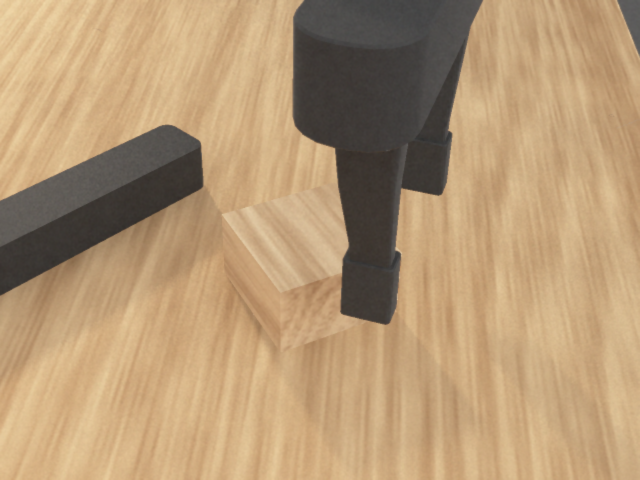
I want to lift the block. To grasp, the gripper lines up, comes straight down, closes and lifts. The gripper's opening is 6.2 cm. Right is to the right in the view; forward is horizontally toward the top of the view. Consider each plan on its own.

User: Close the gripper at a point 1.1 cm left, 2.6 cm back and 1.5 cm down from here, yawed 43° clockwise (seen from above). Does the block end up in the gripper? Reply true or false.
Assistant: false

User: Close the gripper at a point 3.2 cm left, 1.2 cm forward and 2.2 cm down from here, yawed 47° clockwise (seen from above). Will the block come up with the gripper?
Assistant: Yes.

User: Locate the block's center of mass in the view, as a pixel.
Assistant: [309, 263]

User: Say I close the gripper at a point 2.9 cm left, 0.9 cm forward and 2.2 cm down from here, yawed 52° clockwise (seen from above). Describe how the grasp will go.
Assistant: It's held firmly, and lifts cleanly.

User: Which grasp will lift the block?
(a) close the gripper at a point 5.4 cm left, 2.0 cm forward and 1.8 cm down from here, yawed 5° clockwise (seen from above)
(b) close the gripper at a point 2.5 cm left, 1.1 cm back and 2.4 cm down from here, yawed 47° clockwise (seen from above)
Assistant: (b)

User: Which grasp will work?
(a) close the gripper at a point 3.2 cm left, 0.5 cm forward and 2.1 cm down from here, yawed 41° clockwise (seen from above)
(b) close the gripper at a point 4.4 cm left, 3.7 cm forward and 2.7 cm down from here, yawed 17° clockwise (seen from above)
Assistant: (a)

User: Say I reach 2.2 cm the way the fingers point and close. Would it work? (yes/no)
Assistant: no

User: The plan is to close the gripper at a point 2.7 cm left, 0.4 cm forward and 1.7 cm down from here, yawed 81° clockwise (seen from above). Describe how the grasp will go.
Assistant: A finger hits the block on the way in.

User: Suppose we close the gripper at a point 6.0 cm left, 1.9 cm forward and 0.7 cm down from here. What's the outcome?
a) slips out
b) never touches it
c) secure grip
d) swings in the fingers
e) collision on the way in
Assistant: a
